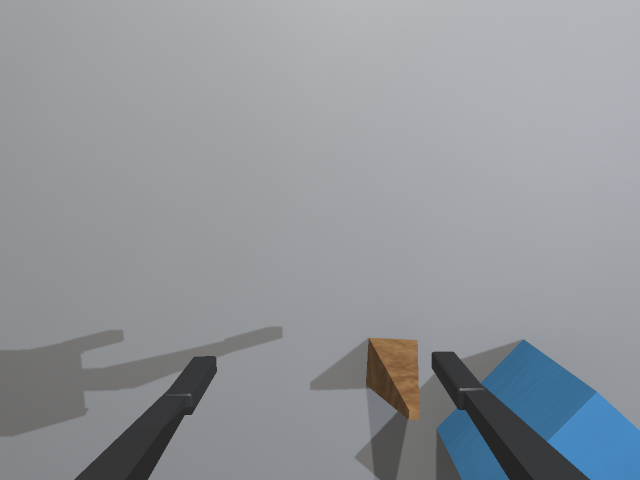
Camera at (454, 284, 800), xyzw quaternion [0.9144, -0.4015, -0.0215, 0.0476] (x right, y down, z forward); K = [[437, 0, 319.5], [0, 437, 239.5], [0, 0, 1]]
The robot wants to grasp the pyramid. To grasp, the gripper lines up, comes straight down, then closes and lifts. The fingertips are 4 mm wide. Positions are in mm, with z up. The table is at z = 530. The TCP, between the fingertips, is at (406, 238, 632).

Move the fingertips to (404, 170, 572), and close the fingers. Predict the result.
It's held firmly, and lifts cleanly.
